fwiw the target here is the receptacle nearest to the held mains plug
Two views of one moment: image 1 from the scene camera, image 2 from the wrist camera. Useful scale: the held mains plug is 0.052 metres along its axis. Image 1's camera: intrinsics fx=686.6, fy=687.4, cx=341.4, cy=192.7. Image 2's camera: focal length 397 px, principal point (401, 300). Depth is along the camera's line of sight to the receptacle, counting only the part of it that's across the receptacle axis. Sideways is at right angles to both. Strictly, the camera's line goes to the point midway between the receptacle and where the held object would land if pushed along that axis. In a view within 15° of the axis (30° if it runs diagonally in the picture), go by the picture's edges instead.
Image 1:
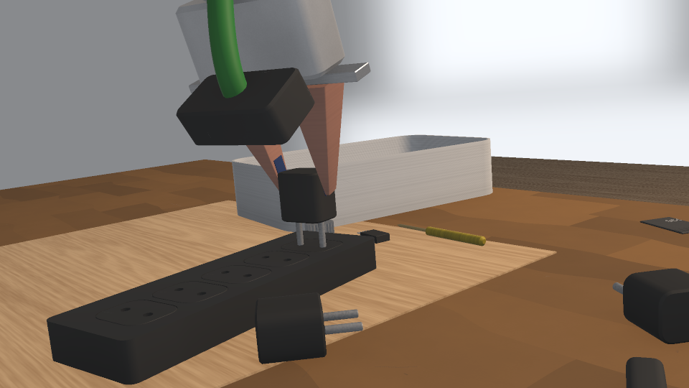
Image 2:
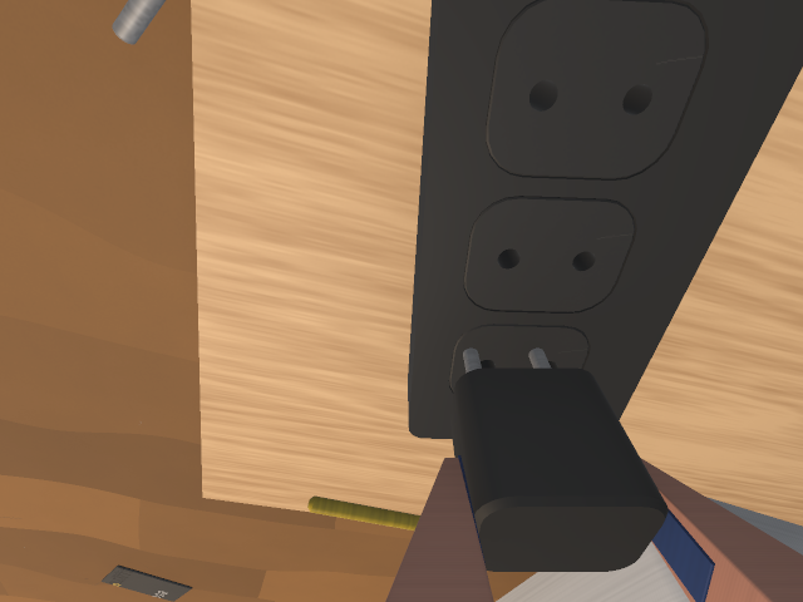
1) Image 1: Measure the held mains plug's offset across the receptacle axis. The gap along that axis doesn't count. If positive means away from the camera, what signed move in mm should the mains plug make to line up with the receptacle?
+9 mm
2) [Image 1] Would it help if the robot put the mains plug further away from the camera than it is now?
Yes
